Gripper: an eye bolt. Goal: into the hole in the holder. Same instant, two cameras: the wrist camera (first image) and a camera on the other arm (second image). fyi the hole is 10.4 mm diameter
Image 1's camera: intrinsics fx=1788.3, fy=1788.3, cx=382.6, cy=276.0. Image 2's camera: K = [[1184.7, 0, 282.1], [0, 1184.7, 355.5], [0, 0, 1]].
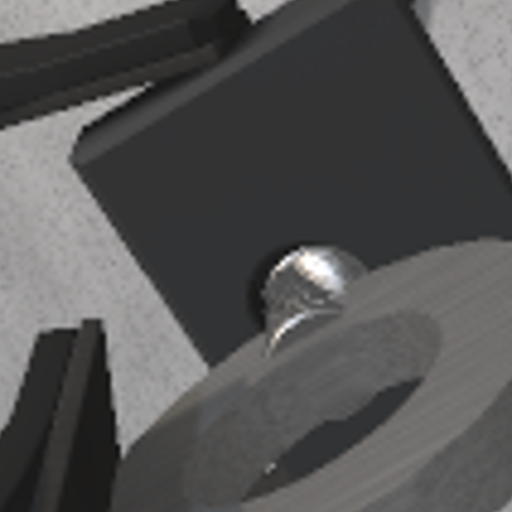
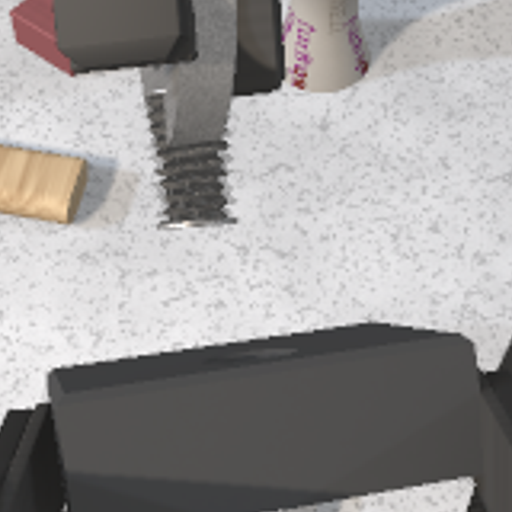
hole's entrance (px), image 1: (303, 296)
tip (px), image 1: (320, 296)
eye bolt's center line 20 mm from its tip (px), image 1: (327, 386)
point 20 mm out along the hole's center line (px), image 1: (308, 365)
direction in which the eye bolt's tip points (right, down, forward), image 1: [-0.06, -0.34, 0.94]
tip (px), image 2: (197, 226)
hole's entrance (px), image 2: (249, 355)
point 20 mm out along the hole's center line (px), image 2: (227, 184)
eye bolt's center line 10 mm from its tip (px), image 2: (190, 140)
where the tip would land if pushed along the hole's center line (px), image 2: (214, 358)
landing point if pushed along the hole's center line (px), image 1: (315, 248)
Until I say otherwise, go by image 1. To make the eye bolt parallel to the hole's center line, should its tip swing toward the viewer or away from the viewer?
away
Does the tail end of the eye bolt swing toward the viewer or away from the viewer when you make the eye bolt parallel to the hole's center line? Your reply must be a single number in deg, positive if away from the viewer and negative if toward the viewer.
-3
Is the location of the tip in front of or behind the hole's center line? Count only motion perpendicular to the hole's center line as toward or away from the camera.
in front
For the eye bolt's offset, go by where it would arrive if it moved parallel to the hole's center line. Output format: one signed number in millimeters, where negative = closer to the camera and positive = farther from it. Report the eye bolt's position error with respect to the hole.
-5
